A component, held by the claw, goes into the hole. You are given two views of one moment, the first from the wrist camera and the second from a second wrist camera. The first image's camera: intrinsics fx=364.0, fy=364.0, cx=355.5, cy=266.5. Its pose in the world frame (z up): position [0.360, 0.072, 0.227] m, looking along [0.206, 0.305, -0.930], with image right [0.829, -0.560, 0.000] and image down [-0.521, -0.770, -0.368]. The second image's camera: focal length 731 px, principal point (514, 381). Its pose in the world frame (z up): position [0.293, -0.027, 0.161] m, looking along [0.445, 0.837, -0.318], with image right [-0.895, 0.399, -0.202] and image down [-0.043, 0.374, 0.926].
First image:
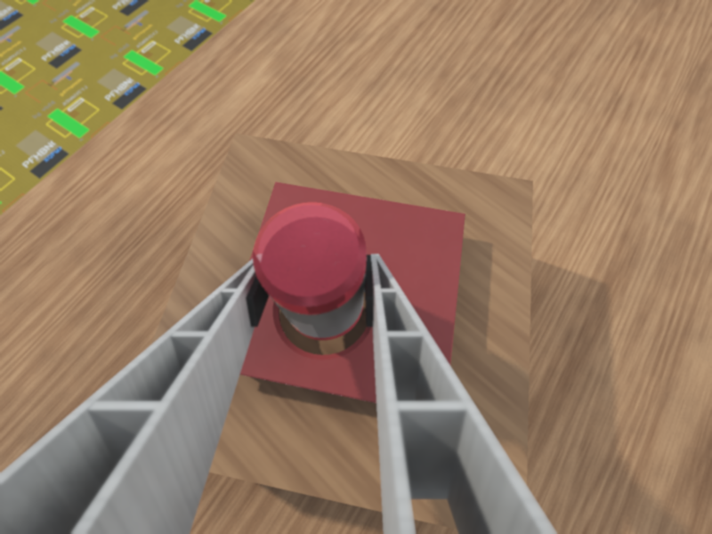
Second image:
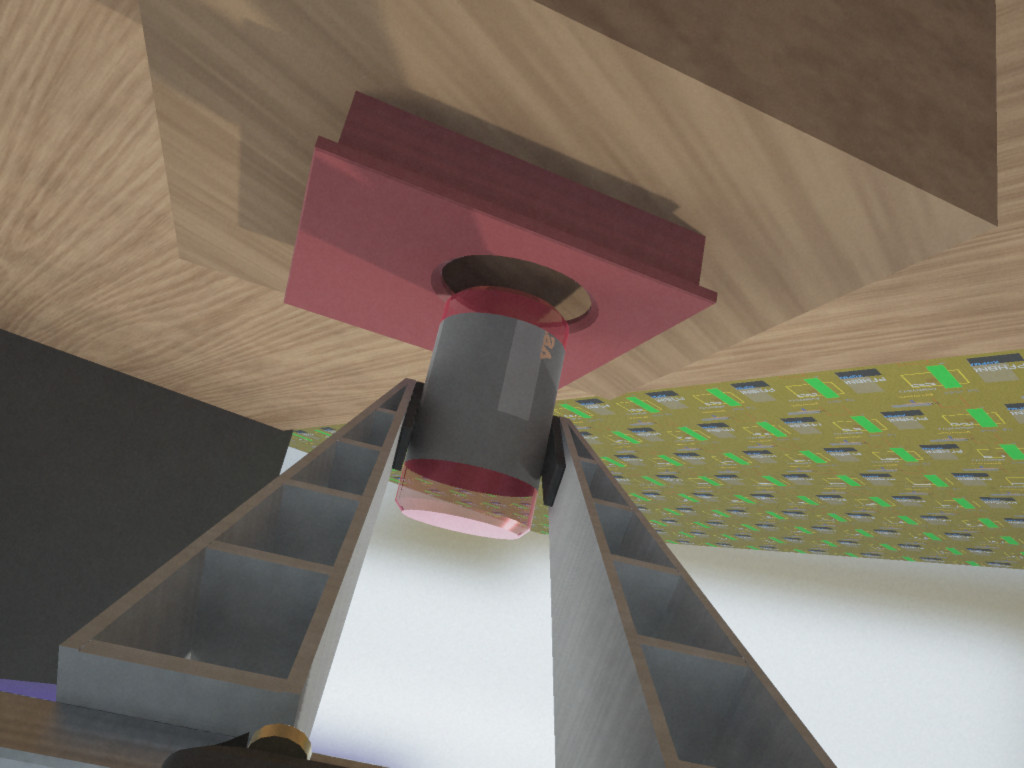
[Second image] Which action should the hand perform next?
It's lined up and straight, so guide it straight in.
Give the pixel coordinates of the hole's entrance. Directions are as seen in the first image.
(324, 307)
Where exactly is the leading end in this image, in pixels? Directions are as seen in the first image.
(324, 302)
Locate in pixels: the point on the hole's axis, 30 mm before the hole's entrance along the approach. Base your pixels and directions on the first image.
(316, 282)
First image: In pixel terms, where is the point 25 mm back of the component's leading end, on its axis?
(318, 281)
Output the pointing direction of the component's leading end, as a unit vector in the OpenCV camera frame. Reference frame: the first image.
[0.00, 0.37, 0.93]
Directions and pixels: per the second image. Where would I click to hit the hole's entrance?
(514, 299)
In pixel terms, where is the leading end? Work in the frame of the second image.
(508, 312)
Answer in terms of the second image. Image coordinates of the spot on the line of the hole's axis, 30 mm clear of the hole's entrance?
(486, 418)
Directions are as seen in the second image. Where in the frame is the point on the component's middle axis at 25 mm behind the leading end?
(486, 411)
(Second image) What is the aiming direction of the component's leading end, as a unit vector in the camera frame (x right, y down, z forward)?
[0.20, -0.93, 0.32]
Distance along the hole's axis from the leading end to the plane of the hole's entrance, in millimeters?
3 mm
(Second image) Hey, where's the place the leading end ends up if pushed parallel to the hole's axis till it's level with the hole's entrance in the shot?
(511, 300)
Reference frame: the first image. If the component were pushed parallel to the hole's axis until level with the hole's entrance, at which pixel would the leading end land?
(325, 305)
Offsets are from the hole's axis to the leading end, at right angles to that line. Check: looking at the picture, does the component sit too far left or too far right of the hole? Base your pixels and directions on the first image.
Too far right
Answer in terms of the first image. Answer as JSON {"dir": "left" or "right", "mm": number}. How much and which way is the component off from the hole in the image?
{"dir": "right", "mm": 1}
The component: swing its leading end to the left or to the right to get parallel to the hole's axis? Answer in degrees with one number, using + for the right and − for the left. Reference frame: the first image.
-0.1
